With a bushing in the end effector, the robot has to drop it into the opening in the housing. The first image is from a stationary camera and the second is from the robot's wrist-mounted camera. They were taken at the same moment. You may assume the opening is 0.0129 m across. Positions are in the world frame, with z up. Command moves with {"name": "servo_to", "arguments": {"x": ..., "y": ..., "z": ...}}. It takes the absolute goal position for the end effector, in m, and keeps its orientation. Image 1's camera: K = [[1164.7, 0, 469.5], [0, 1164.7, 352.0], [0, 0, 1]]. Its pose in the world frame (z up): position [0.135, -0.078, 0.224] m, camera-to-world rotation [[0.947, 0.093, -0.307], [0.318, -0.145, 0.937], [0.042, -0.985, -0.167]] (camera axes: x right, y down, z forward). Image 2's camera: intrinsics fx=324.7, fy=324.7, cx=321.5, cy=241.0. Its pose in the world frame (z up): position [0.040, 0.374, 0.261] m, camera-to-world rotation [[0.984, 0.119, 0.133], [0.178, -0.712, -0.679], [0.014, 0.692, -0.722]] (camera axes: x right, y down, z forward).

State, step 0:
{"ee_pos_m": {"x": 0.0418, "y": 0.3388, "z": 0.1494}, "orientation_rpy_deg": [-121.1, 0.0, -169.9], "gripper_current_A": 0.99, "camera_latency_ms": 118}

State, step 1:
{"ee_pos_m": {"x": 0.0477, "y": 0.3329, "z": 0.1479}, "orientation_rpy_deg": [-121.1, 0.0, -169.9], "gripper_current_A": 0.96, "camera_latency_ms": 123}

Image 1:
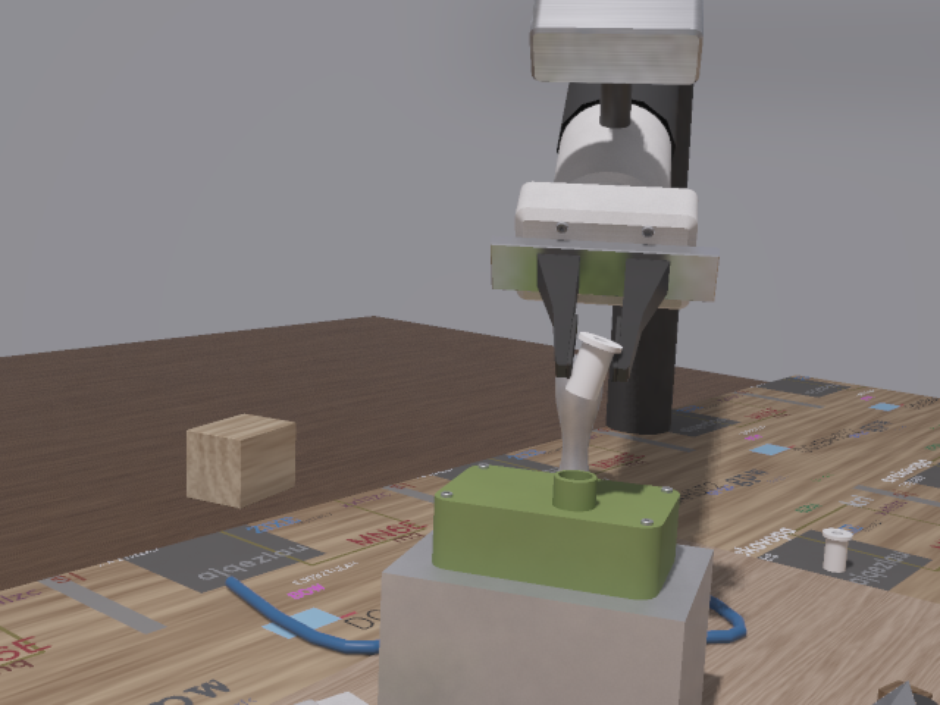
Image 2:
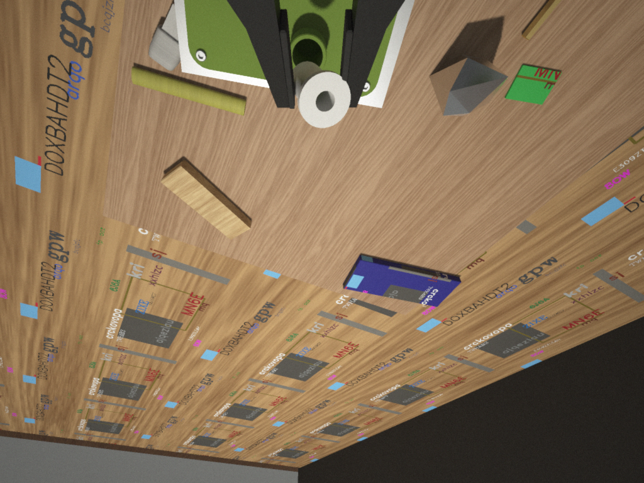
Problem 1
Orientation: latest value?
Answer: [-121.1, 0.0, -169.9]

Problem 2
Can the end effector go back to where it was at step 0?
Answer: {"name": "servo_to", "arguments": {"x": 0.0418, "y": 0.3388, "z": 0.1494}}

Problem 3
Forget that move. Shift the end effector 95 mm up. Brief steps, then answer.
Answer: Now at {"x": 0.0477, "y": 0.3329, "z": 0.1479}
Move by {"x": 0.0000, "y": 0.0000, "z": 0.0950}
x: 0.0477 + 0.0000 = 0.0477
y: 0.3329 + 0.0000 = 0.3329
z: 0.1479 + 0.0950 = 0.2429
Final answer: {"name": "servo_to", "arguments": {"x": 0.0477, "y": 0.3329, "z": 0.2429}}
